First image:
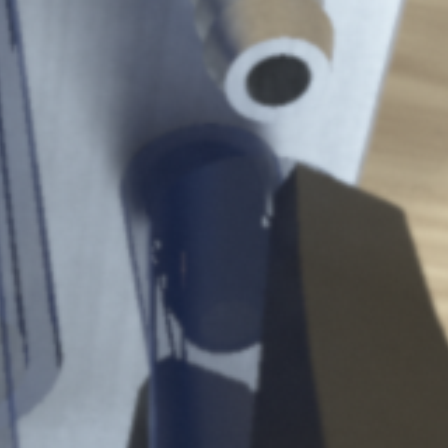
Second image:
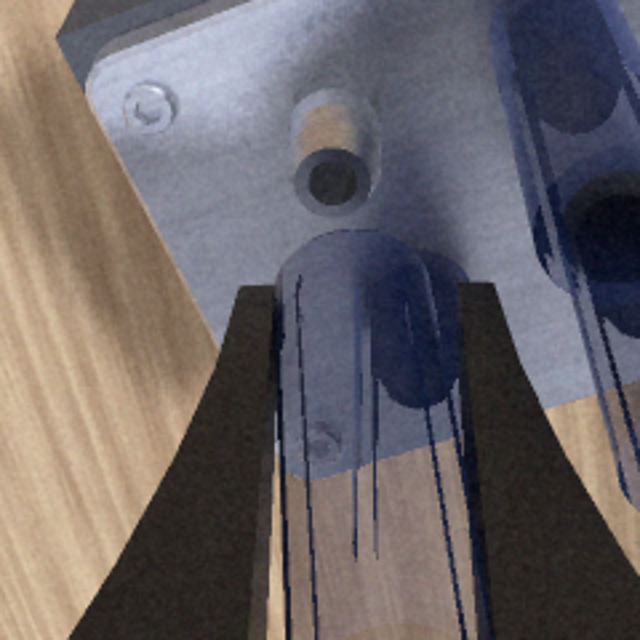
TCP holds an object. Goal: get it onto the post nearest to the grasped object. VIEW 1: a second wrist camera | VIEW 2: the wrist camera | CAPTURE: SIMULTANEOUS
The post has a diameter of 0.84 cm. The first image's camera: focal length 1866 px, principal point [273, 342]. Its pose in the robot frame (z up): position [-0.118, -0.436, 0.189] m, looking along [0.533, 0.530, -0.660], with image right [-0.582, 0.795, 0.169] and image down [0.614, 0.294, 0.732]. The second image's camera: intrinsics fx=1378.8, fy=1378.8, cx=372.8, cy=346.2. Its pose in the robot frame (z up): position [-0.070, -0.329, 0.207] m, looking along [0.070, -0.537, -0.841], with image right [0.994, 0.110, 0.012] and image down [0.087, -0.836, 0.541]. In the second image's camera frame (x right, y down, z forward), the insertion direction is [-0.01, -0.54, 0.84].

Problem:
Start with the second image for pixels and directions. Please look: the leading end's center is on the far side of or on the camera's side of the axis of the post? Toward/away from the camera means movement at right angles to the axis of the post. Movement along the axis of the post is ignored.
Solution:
far side
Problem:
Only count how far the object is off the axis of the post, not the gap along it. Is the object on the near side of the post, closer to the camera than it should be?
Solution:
No
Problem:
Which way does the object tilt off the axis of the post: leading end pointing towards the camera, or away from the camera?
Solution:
towards
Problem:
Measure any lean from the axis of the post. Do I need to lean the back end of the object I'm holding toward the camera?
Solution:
Yes.
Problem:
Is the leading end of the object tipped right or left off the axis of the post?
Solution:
left
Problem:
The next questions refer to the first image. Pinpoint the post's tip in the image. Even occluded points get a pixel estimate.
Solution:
[278, 80]
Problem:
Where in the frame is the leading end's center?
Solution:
[255, 231]
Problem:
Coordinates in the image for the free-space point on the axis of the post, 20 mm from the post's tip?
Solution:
[341, 318]
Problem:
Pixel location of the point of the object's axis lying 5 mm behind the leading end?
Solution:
[260, 296]
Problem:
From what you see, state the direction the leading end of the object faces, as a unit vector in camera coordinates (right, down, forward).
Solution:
[-0.06, -0.75, 0.66]
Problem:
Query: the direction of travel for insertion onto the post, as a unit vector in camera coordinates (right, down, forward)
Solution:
[-0.17, -0.73, 0.66]
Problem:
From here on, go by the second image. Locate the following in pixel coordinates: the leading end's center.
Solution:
[351, 292]
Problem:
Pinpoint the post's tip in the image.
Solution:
[332, 183]
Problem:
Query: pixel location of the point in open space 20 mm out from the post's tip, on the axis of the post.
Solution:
[329, 306]
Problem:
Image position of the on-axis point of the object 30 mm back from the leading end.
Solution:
[384, 582]
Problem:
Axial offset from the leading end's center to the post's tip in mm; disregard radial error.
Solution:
12.8 mm
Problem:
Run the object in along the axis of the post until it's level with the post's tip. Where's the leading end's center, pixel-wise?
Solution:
[352, 216]
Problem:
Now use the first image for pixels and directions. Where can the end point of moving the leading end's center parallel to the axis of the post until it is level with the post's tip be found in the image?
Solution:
[221, 85]
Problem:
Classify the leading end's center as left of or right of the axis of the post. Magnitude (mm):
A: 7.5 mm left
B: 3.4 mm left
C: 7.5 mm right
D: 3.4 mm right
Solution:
B
